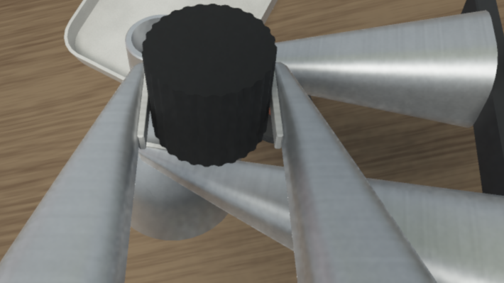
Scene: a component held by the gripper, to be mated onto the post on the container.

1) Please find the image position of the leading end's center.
(209, 117)

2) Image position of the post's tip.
(160, 36)

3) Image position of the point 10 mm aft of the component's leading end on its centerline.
(209, 84)

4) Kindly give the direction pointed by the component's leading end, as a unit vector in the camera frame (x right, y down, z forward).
[0.01, 0.68, 0.73]

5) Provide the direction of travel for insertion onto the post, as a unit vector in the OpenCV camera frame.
[0.01, 0.68, 0.73]

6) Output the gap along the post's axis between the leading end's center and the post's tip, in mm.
2.4

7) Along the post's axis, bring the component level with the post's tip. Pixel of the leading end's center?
(209, 125)

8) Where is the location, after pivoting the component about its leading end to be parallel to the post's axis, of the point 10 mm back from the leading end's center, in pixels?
(209, 84)

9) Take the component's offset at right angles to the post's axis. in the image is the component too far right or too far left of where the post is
too far right

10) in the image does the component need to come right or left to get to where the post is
left

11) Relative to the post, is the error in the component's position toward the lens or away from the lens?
Toward the lens

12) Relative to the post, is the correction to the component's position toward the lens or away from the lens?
Away from the lens

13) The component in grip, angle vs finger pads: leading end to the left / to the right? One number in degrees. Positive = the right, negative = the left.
0.0

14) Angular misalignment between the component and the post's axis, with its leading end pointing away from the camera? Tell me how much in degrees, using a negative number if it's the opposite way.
0.0
